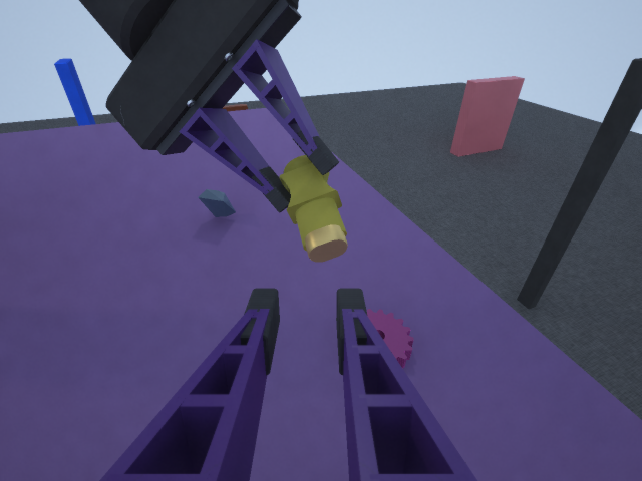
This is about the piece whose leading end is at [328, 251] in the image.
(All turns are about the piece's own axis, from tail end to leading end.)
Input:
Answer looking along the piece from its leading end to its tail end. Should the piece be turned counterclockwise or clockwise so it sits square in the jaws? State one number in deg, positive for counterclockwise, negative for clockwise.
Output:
26
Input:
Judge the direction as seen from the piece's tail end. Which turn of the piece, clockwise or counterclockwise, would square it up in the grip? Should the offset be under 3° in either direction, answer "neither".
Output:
Clockwise
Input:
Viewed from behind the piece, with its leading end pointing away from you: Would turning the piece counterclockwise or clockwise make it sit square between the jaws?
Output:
Clockwise
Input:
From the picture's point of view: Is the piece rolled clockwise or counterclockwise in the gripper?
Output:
Clockwise
